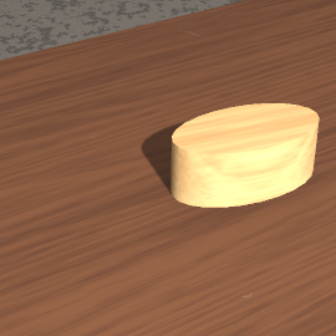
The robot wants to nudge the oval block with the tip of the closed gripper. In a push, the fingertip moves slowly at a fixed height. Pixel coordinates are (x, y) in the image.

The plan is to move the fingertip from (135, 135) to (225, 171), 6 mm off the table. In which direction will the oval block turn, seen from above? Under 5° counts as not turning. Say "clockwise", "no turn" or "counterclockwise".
counterclockwise
